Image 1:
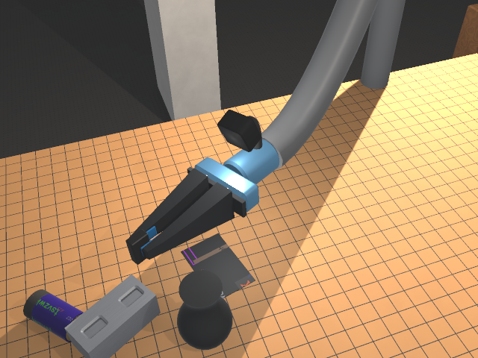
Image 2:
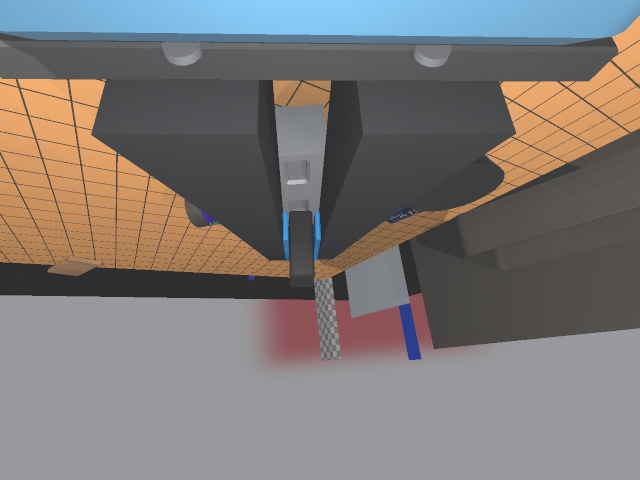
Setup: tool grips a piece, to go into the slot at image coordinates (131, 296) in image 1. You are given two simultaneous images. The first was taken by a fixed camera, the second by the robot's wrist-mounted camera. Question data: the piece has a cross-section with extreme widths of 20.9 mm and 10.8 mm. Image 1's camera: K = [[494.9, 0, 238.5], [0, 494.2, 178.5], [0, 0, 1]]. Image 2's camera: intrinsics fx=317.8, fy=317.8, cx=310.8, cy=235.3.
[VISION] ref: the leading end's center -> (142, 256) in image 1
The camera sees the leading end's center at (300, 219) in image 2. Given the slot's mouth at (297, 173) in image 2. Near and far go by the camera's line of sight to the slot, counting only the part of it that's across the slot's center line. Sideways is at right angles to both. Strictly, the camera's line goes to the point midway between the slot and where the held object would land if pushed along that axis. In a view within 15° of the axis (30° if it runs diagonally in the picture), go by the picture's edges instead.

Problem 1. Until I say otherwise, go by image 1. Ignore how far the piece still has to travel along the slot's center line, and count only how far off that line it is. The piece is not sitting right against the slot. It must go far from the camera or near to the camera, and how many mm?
Near to the camera, by 12 mm.
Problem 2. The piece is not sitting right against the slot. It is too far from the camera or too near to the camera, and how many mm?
Too far from the camera, by 12 mm.
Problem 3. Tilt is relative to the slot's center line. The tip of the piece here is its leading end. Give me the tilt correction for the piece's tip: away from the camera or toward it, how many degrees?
Away from the camera, 2.7°
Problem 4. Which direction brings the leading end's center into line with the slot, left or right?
left
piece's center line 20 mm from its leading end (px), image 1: (138, 244)
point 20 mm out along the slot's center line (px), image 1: (128, 285)
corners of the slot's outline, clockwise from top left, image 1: (119, 299), (135, 286), (142, 292), (126, 306)
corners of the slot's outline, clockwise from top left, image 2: (286, 163), (306, 161), (306, 181), (288, 183)
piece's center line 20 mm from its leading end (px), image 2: (301, 258)
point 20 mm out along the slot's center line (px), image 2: (299, 202)
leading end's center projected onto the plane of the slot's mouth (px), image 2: (294, 147)
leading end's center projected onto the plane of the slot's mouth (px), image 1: (148, 280)
